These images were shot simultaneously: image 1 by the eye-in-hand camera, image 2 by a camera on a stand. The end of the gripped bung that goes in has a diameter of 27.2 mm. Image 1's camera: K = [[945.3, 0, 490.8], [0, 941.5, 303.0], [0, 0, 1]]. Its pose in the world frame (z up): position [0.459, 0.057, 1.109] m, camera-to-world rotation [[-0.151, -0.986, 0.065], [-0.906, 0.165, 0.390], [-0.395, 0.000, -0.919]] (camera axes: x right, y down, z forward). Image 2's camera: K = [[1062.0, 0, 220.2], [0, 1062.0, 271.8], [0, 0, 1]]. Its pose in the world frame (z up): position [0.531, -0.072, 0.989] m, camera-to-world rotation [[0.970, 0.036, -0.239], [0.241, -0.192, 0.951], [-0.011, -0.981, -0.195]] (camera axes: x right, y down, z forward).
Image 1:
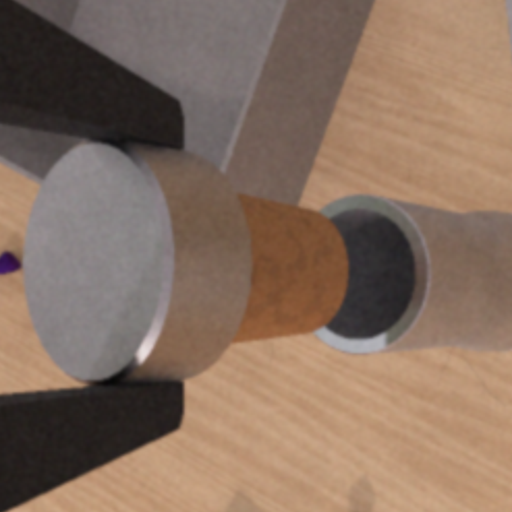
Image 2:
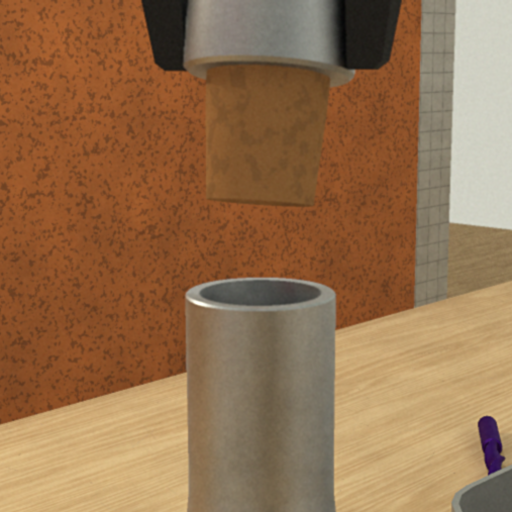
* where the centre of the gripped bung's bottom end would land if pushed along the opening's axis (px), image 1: [357, 274]
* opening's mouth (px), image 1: [357, 274]
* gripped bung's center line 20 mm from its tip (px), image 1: [217, 267]

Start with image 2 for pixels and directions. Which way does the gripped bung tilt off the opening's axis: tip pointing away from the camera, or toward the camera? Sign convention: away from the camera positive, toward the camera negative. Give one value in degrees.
-10

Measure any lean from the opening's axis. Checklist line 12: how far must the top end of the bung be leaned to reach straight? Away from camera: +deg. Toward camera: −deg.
-10°

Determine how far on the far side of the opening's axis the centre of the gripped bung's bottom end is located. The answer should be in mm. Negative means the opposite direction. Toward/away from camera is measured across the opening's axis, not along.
-0.1
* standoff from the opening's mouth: 20.5 mm
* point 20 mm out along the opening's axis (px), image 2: [259, 204]
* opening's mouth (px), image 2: [260, 292]

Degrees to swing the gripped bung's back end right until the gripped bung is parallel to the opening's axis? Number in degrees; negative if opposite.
-4

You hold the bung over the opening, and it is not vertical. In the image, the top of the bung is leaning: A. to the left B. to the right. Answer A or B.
B
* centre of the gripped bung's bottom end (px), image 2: [259, 202]
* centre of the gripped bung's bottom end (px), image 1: [301, 271]
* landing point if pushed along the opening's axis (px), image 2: [260, 292]
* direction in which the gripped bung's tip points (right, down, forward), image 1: [0.56, 0.00, 0.83]
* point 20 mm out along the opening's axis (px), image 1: [302, 271]
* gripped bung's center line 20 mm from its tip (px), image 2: [265, 113]
